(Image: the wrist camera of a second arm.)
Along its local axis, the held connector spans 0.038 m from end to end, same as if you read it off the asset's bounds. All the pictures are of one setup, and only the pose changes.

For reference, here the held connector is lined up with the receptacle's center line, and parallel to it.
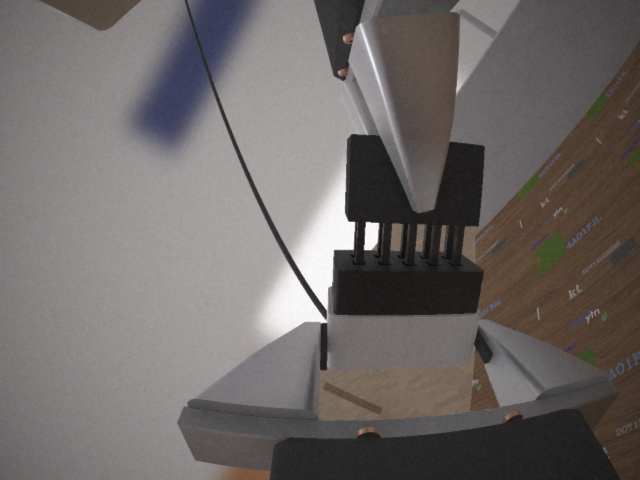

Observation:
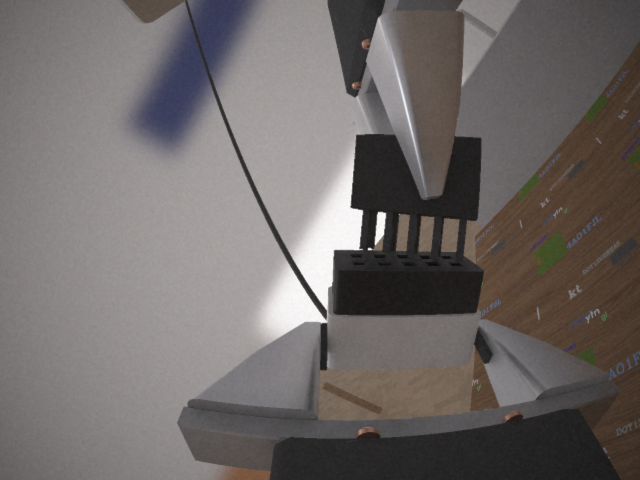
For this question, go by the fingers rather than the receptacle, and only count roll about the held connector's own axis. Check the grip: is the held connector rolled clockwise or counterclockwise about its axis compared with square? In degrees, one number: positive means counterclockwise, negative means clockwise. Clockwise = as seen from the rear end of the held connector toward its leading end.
-25
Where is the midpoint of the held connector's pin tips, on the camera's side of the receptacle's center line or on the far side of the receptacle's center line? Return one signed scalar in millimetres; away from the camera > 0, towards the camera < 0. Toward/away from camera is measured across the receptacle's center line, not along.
2.9
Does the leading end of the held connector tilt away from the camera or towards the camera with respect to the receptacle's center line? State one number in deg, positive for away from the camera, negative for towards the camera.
-10
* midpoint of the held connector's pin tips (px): (412, 254)
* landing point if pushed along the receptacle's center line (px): (411, 258)

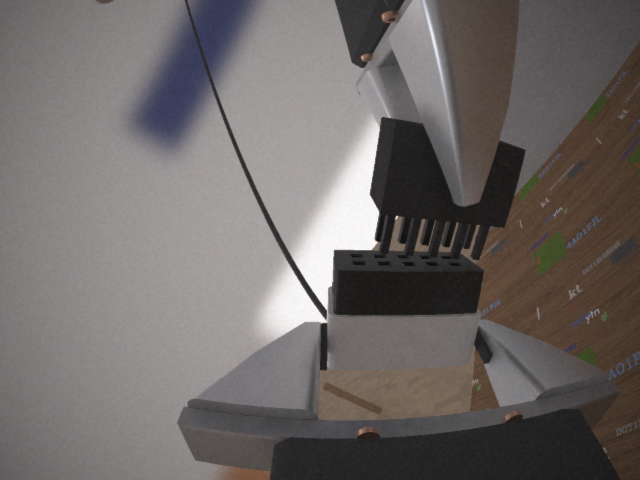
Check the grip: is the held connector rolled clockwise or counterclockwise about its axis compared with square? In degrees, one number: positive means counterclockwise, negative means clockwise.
2
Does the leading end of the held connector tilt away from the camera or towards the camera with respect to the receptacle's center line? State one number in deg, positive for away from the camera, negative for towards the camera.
10
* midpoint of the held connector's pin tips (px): (427, 249)
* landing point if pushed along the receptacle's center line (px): (426, 261)

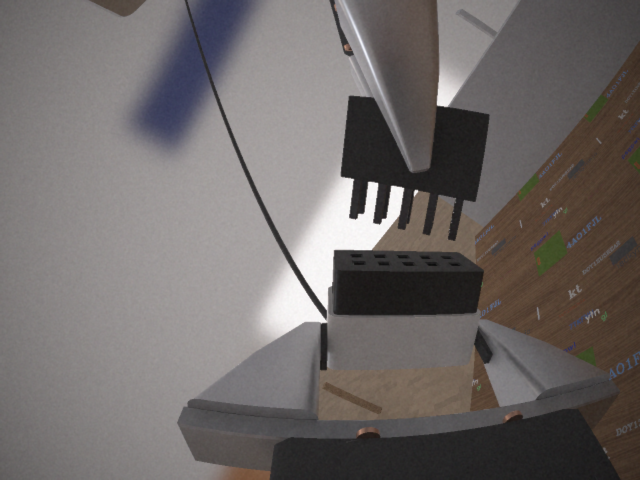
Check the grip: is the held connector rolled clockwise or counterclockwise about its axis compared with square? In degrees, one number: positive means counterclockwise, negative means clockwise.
-14
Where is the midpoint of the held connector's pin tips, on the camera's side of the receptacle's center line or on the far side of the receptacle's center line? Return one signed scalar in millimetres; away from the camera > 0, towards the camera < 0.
1.0
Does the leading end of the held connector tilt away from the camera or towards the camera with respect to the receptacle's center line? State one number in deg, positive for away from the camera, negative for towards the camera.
5
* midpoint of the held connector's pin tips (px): (403, 225)
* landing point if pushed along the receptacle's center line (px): (400, 258)

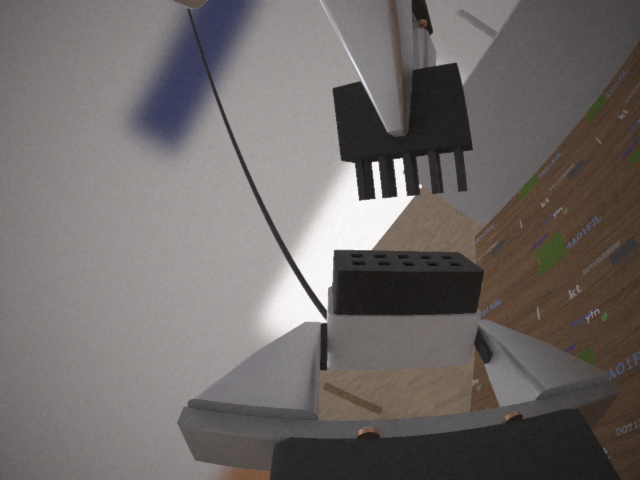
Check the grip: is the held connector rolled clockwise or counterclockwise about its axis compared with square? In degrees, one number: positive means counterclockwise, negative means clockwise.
0
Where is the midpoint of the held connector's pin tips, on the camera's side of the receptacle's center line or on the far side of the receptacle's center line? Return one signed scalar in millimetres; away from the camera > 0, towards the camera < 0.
2.1
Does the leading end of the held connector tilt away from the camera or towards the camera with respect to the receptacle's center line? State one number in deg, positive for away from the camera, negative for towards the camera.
-4
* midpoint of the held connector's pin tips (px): (413, 195)
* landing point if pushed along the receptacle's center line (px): (408, 258)

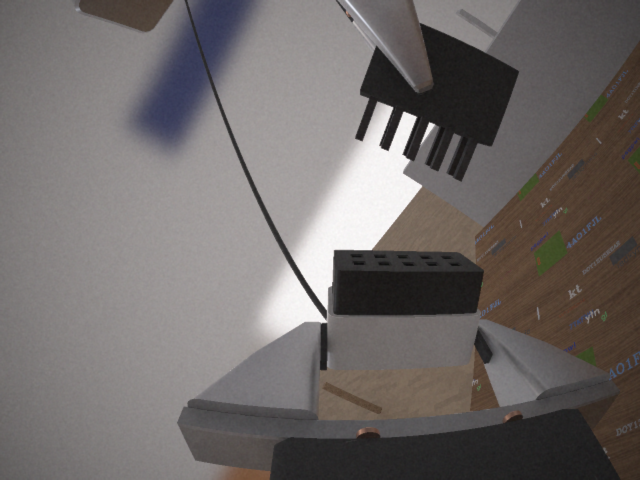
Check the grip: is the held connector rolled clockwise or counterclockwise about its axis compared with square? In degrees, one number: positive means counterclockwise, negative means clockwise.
18
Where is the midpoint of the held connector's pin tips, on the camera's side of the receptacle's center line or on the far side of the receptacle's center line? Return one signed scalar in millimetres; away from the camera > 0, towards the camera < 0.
-2.4
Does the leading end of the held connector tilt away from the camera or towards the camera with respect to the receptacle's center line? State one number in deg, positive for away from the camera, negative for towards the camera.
5
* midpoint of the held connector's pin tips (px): (407, 157)
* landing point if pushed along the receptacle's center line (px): (400, 261)

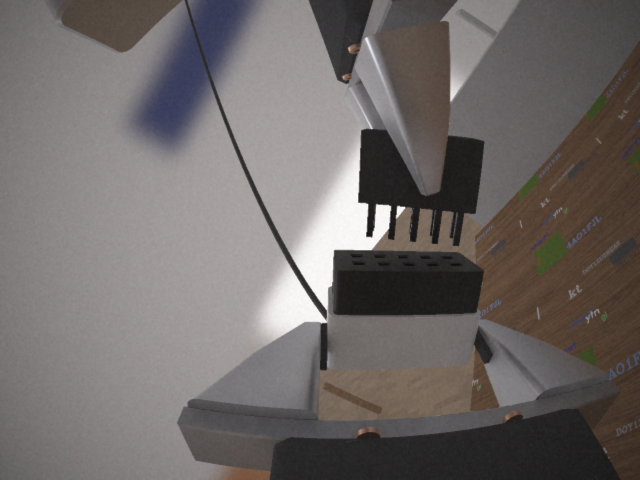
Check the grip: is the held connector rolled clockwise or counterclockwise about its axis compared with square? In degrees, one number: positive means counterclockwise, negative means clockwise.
-12
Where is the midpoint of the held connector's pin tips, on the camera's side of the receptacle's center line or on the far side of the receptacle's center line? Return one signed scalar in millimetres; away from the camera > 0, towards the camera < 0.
17.4
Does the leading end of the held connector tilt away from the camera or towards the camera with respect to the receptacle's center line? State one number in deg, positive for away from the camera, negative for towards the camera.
8
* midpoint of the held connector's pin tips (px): (412, 236)
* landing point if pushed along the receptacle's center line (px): (411, 247)

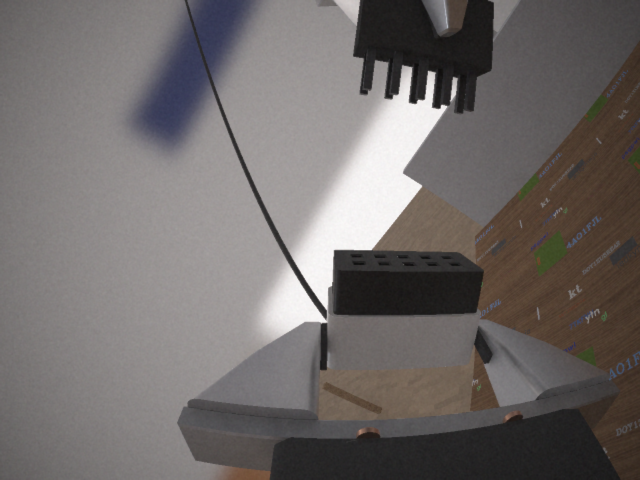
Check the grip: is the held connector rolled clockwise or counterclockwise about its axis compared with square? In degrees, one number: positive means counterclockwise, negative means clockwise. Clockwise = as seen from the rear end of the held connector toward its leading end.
-16
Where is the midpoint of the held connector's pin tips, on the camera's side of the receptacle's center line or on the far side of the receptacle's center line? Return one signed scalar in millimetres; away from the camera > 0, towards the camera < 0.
-2.4
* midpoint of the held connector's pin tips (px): (416, 101)
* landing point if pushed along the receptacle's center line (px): (407, 262)
